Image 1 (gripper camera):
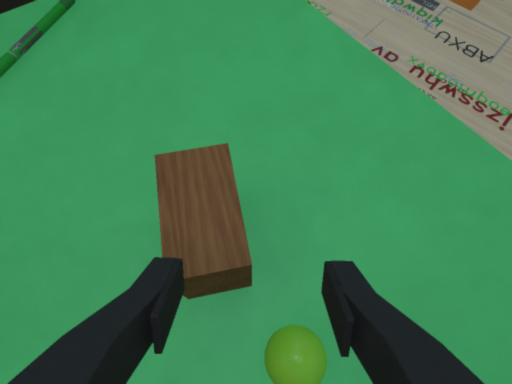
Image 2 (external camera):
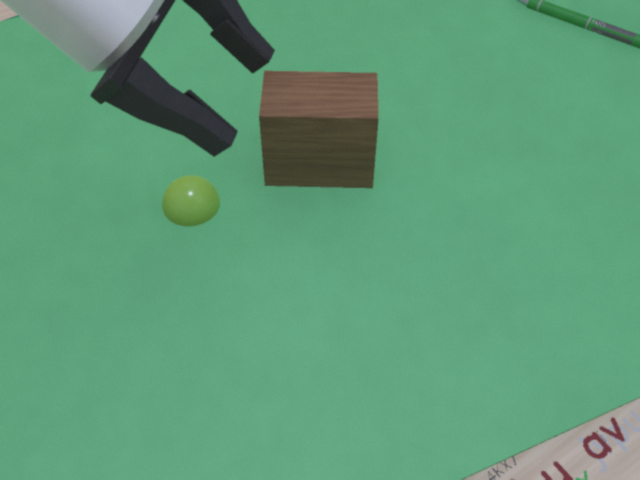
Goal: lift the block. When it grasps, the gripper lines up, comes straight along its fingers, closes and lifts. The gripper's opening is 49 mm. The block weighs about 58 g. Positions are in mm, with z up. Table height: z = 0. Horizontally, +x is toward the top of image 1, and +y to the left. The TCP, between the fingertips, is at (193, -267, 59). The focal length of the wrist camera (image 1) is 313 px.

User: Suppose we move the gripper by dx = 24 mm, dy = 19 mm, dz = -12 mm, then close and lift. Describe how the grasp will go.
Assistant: It's held firmly, and lifts cleanly.

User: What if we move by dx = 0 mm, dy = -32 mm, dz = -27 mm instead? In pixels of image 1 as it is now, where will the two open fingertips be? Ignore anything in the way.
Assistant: (269, 286) and (382, 288)
